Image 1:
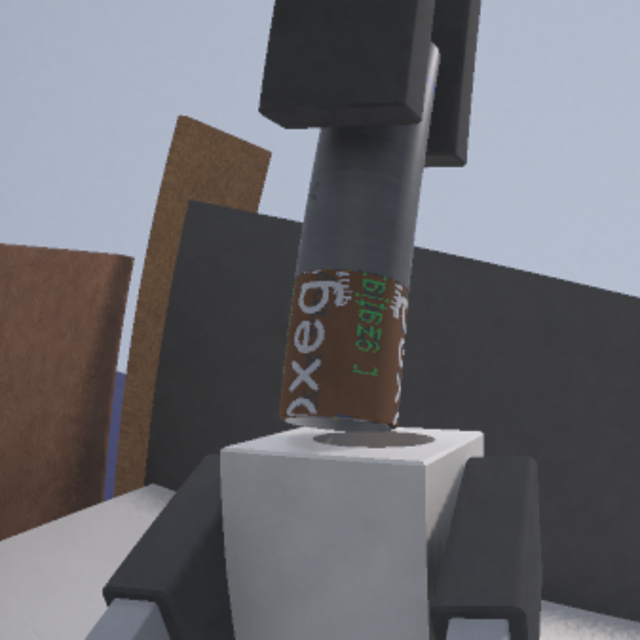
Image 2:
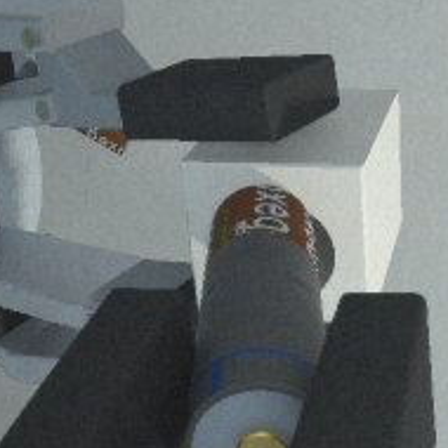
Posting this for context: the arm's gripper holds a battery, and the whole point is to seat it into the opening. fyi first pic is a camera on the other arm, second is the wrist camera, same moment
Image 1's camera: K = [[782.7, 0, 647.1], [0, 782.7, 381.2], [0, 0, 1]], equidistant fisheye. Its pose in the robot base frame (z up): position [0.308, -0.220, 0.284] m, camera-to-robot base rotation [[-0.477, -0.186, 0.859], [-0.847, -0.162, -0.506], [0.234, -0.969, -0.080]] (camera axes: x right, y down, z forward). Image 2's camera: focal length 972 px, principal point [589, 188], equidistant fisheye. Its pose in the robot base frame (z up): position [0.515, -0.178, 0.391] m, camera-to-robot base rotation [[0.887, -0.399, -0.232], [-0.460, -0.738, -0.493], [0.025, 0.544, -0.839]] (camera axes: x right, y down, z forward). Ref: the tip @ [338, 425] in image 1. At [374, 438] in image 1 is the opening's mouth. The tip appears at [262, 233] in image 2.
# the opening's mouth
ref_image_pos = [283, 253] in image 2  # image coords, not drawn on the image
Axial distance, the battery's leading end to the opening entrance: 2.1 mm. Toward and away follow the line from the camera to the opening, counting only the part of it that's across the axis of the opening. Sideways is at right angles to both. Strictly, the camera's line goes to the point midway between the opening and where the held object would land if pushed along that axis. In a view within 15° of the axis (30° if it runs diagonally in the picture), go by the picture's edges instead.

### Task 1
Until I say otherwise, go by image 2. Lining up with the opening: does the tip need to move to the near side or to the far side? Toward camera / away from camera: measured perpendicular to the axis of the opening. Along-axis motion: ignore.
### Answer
Far side
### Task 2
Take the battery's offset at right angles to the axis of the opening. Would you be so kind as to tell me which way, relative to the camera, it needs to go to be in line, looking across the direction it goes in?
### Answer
Away from the camera
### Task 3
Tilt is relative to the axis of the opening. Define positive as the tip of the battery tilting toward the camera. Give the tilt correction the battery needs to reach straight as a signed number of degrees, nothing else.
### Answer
8
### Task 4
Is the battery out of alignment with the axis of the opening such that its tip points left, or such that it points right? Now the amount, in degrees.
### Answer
Left, 11°
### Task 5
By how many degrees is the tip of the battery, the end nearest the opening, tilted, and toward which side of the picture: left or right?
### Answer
11° to the left
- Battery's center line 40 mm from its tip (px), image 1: [366, 179]
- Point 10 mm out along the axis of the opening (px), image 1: [374, 372]
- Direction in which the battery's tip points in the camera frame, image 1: [-0.02, 0.98, -0.19]
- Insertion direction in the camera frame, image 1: [-0.04, 1.00, 0.05]
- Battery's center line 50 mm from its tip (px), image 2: [261, 383]
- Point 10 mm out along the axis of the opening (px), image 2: [270, 278]
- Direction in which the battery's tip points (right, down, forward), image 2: [-0.30, -0.34, 0.89]
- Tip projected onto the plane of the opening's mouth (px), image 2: [265, 228]
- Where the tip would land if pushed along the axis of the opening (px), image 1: [338, 439]
